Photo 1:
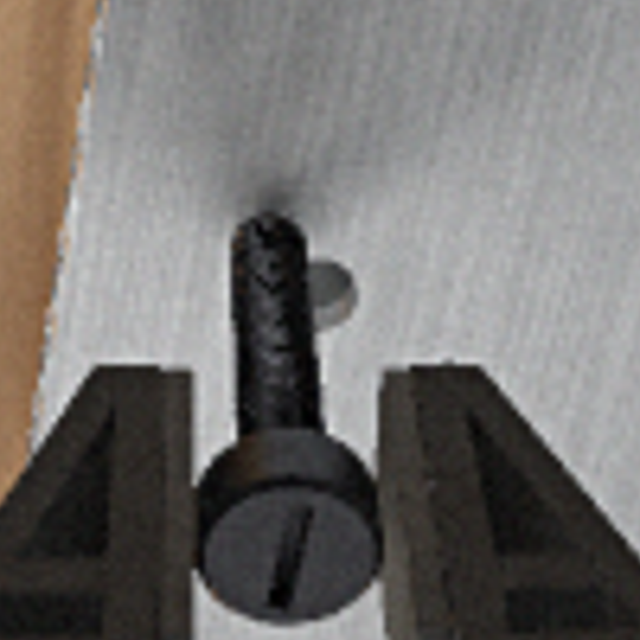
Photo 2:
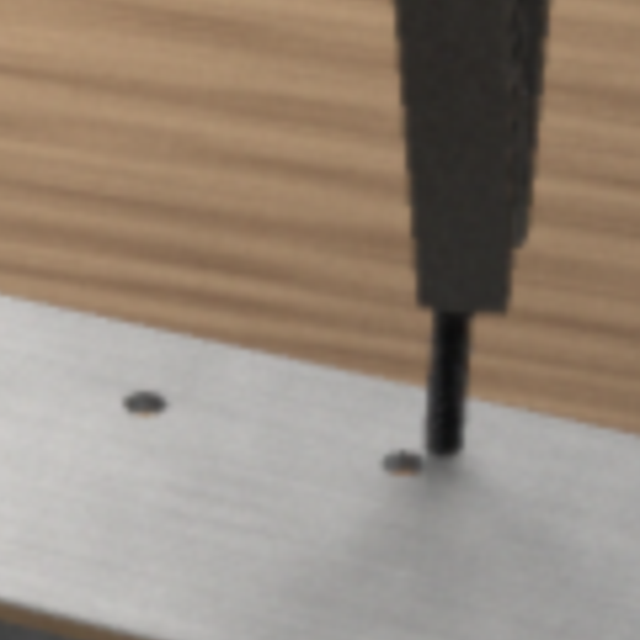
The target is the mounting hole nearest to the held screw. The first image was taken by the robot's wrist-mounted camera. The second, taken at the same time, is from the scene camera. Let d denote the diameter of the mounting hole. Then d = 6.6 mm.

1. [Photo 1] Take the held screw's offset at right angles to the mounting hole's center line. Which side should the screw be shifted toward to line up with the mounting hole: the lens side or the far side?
the far side

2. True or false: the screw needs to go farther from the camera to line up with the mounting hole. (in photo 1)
True

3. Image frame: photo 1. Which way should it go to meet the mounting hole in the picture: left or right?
Right
